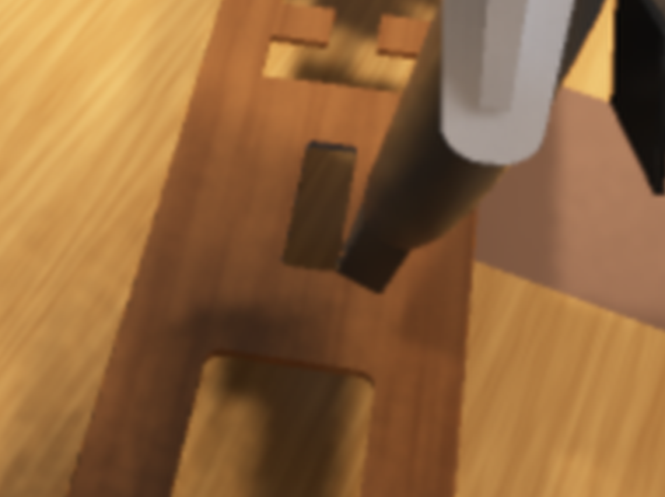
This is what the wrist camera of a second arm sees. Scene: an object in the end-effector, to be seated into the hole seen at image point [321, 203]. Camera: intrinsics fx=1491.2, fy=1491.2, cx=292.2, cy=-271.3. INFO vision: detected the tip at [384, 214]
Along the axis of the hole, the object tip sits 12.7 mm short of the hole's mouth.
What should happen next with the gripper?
Swing the object's top 14 deg left and 14 deg to the far side, pivoting on its tip. Turn it 11 deg counterclockwise, as seen from its top. Move the object 9.3 mm left and 12.5 mm to the far side. Then slide it straight in.
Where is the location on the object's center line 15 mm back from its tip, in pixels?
[414, 164]
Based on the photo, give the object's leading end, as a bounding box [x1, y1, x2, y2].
[334, 138, 431, 295]
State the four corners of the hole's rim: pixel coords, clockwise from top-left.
[307, 139], [358, 146], [336, 273], [280, 265]
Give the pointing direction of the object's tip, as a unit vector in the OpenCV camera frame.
[-0.23, 0.67, 0.70]
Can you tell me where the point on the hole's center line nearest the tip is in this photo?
[323, 143]
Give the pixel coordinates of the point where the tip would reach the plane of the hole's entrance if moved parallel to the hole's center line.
[380, 274]
